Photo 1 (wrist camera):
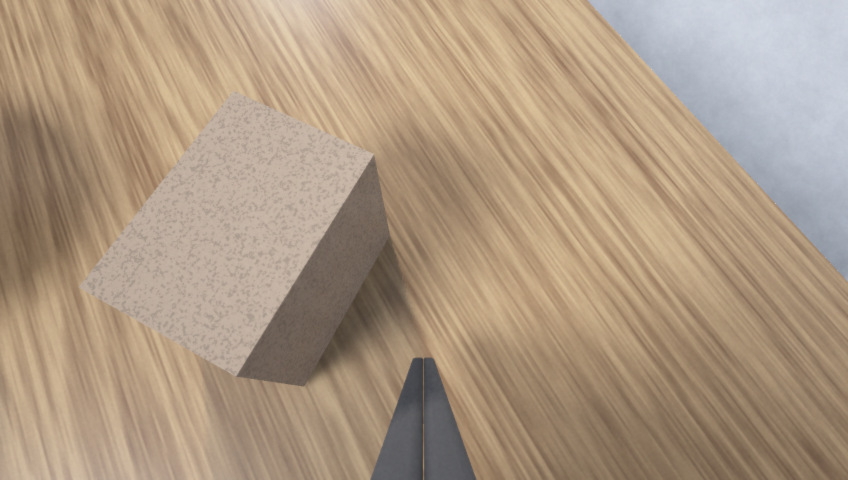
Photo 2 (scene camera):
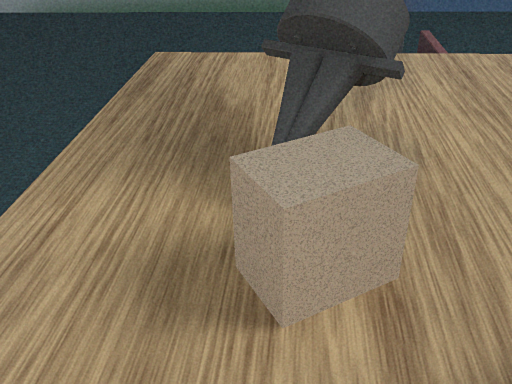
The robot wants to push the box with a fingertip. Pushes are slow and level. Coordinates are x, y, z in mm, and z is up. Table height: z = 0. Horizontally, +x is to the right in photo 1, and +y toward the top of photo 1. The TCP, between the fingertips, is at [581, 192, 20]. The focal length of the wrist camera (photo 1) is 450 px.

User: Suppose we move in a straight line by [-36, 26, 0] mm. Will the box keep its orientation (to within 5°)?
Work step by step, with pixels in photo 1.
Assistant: The push goes from [423, 365] to [311, 283].
In photo 1, it goes mostly left.
The center of mass is at [272, 254]. Projected to the push's height, it's at [282, 264].
The push's line passes through the center of mass.
Pushing left, through the center of mass, slides it with almost no turn.
Answer: Yes
